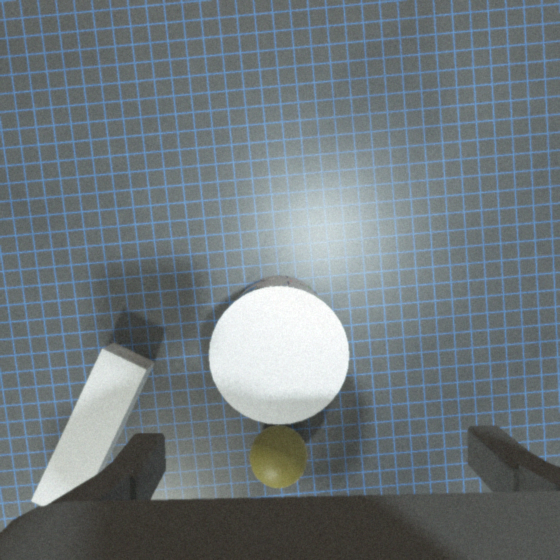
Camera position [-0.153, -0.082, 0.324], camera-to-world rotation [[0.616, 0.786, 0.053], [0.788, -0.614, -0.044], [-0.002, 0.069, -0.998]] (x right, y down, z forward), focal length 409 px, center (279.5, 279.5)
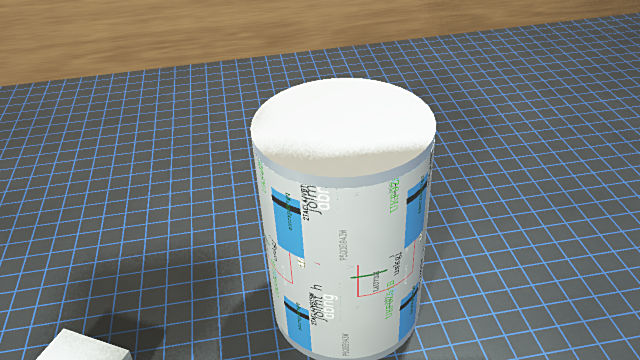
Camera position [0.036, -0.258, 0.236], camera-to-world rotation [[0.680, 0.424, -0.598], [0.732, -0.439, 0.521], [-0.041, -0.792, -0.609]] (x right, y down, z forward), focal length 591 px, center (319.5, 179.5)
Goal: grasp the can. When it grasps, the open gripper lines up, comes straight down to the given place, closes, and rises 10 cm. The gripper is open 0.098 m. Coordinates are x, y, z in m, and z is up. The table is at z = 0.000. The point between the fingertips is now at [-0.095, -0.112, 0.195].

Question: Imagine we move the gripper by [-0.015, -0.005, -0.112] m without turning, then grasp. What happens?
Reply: It's held firmly, and lifts cleanly.
